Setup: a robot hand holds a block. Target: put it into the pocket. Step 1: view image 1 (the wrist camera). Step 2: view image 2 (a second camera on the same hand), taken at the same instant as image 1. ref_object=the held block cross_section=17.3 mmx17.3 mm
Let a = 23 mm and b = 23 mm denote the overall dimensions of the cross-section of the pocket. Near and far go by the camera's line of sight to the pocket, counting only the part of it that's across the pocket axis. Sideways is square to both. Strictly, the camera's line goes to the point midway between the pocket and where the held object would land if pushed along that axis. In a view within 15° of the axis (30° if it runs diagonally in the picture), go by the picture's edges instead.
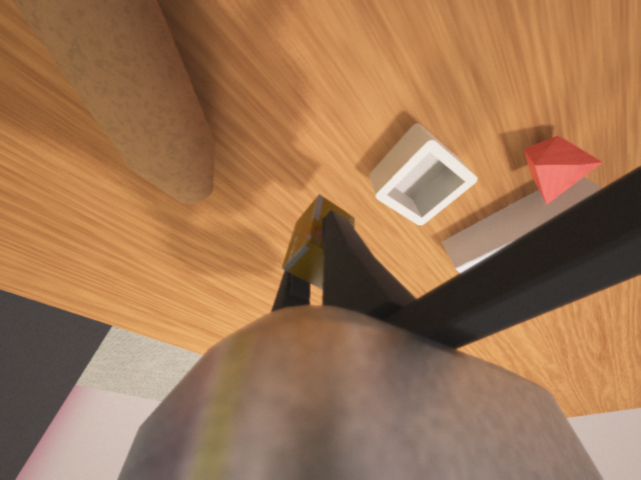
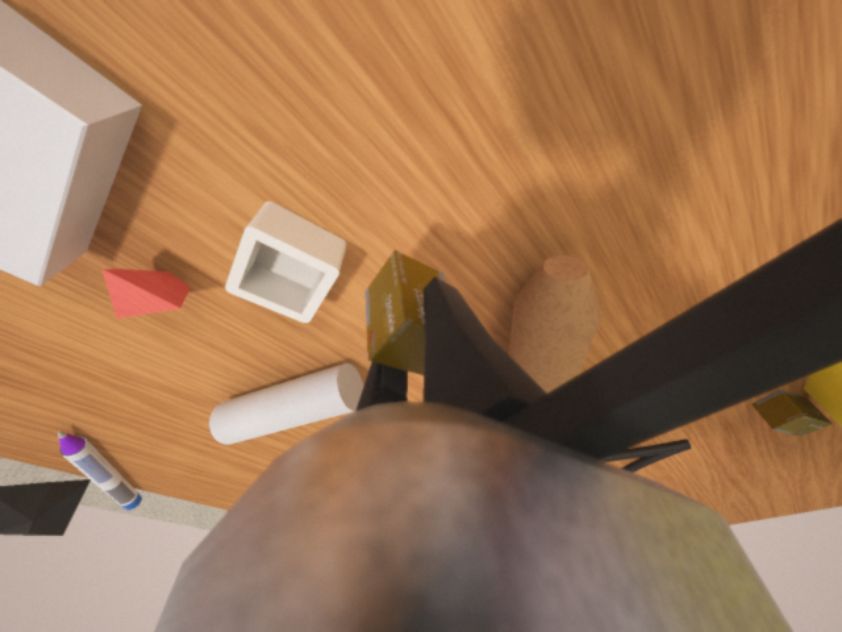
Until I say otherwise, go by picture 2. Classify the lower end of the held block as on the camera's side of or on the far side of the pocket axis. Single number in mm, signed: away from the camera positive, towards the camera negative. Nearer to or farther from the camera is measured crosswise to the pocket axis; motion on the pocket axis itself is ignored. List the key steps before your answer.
Picture 2: tip at (403, 281), pocket at (281, 280)
Picture 1: tip at (324, 219), pocket at (425, 188)
Let g be the gap along the axis, d the offset away from picture 2's camera, and s the offset to the right in picture 2
s ≈ 37.1 mm
In picture 2 it looks -15.1 mm out along the axis: 0.68 g + 0.72 d - 0.16 s = -15.1
In picture 1 it looks -9.7 mm out along the axis: 0.63 g - 0.38 d - 0.68 s = -9.7
Solving: g = 10.8 mm, d = -22.9 mm
Answer: -22.9

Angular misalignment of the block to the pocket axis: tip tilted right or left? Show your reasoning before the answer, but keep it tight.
Tip at (403, 281)
20 mm back along its center line: (411, 329)
If it were straight, that would be at (401, 328)
The difference has a component of 9.9 px right
At about 3.7 px/mm, that's 9.9 / 3.7 = 2.7 mm
Its rear end leans asin(2.7 / 20) = 8° that way, so its tip points left
Answer: Left

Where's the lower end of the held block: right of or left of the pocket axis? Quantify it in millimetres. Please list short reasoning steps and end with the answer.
Tip at (403, 281), pocket at (281, 280)
Gap along the axis ≈ 10.7 mm
Pushed straight in, it lands at (404, 261)
Its miss has a component of 113.7 px right
Scale that way ≈ 3.07 px/mm
Offset = 113.7 / 3.07 = 37.0 mm
Answer: 37.0 mm right
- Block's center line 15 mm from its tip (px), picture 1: (320, 243)
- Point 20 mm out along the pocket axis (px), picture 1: (442, 217)
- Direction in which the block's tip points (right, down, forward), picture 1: [0.11, -0.66, 0.75]
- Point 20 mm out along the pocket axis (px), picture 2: (261, 321)
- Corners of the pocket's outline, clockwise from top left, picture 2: (256, 239), (326, 273), (301, 314), (238, 288)
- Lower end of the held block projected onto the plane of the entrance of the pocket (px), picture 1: (324, 204)

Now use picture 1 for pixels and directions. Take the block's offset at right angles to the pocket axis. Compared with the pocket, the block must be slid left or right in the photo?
Right

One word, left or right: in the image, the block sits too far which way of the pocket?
left
